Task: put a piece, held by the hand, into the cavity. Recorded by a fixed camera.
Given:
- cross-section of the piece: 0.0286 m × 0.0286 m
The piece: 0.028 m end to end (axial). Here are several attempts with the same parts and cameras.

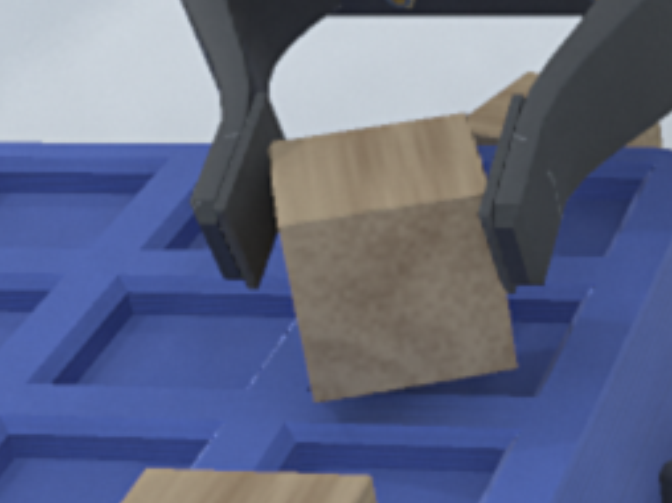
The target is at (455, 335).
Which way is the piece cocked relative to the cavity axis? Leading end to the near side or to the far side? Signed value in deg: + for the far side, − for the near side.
0
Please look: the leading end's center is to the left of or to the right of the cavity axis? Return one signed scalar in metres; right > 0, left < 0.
-0.0071
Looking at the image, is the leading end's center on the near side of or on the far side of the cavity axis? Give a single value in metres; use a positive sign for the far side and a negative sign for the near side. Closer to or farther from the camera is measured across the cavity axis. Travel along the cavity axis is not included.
-0.0078
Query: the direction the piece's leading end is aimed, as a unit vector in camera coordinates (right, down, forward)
[0.07, 0.84, 0.54]
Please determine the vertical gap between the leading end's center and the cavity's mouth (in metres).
0.0044 m

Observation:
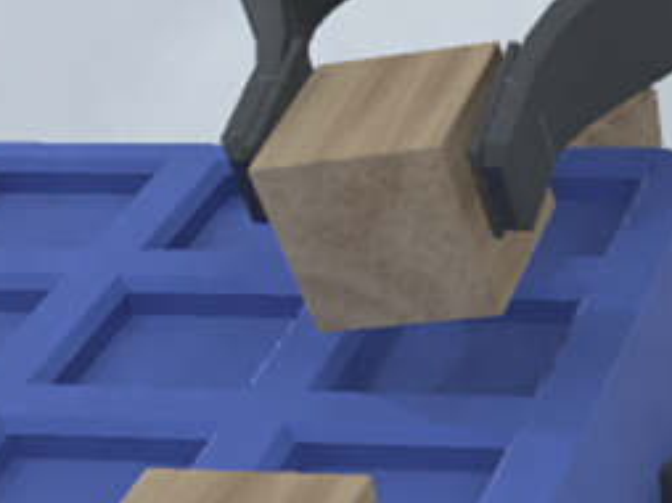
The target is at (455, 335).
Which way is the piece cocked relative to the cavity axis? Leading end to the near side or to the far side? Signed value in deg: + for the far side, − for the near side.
3
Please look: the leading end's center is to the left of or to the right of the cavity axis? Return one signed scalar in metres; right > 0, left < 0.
-0.0007
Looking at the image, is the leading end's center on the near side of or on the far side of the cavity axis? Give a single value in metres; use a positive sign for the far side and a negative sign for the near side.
-0.0027
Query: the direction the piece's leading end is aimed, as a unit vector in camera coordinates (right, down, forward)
[0.23, 0.77, 0.60]
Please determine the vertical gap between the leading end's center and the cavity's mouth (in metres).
0.0125 m

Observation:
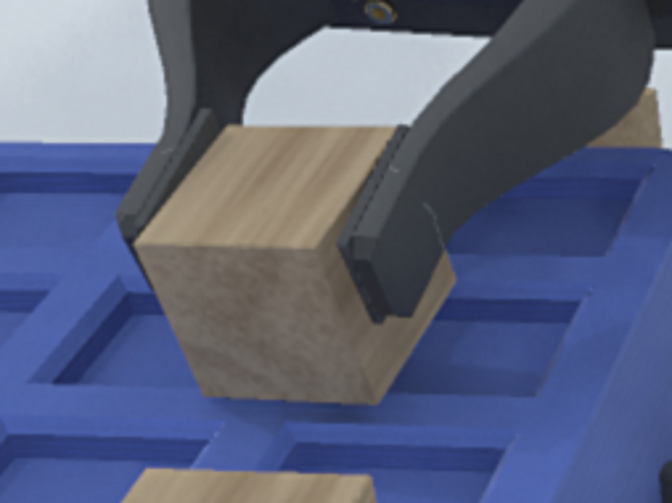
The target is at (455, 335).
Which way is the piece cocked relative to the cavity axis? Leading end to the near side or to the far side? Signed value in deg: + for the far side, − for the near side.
7
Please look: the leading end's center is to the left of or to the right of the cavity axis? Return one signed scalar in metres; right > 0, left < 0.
-0.0177
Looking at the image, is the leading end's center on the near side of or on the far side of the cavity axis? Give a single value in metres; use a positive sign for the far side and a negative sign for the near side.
-0.0030
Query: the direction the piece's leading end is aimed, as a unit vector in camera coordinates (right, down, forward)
[0.19, 0.73, 0.65]
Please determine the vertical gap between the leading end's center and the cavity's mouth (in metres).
0.0042 m

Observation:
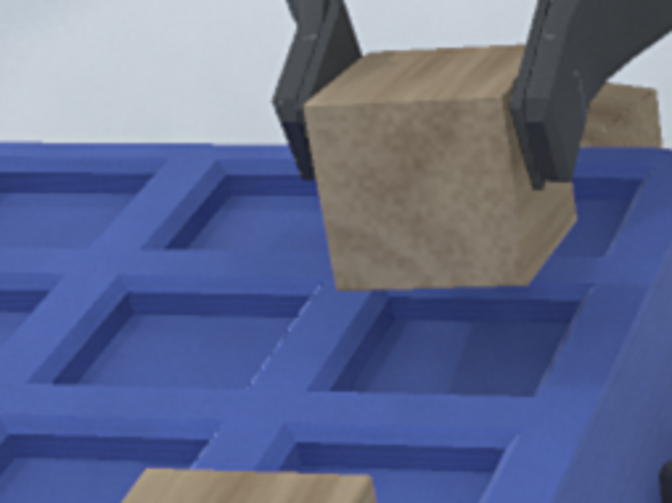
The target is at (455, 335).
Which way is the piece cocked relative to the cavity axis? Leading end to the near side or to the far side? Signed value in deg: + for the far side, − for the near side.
-8
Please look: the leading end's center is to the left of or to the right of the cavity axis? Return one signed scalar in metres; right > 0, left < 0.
0.0026
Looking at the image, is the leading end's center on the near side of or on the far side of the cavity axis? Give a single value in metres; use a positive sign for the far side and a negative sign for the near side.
0.0028
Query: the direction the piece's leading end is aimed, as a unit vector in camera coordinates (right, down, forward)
[0.09, 0.90, 0.42]
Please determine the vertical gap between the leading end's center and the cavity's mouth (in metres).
0.0114 m

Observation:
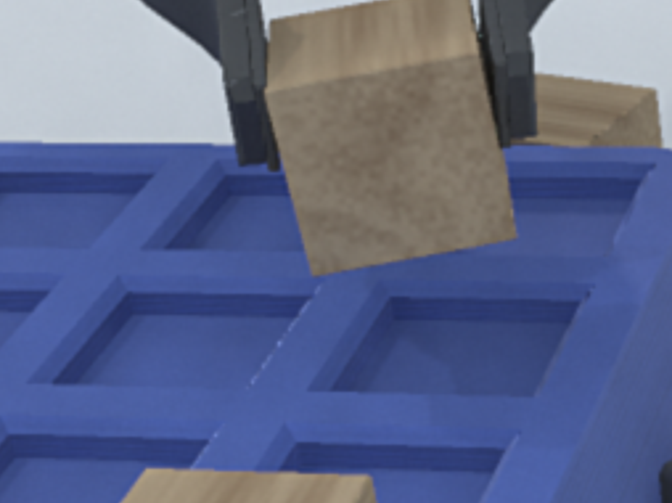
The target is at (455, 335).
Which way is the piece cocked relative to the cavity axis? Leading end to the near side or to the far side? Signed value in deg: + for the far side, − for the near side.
-2
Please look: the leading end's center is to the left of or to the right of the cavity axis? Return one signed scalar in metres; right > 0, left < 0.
-0.0033
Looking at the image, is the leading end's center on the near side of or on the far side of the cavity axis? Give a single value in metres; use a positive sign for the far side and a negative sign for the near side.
-0.0029
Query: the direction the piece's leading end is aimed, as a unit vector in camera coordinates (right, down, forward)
[0.13, 0.84, 0.53]
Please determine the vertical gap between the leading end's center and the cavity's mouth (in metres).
0.0212 m

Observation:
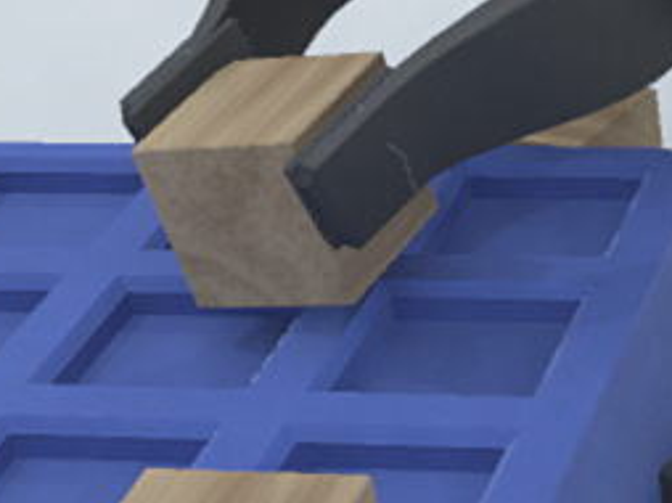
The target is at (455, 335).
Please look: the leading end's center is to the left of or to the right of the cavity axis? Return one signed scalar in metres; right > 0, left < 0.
-0.0179
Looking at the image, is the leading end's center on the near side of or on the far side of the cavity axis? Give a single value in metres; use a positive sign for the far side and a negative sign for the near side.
0.0263
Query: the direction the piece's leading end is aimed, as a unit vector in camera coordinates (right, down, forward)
[0.23, 0.80, 0.56]
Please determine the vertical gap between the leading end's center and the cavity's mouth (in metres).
0.0034 m

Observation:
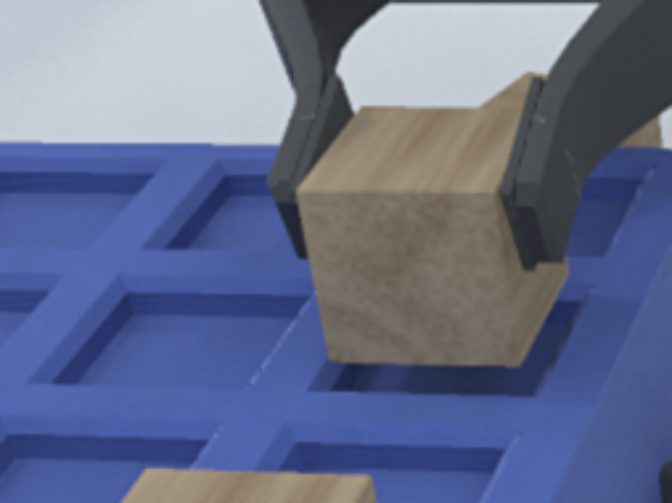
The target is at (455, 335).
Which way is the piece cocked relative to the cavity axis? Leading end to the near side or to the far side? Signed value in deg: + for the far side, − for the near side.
0
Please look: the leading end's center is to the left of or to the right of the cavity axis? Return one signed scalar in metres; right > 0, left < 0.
0.0000
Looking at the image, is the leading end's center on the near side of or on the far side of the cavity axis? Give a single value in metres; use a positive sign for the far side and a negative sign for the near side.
0.0000
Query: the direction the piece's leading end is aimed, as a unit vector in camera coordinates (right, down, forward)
[0.07, 0.84, 0.54]
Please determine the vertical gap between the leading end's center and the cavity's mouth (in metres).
0.0028 m
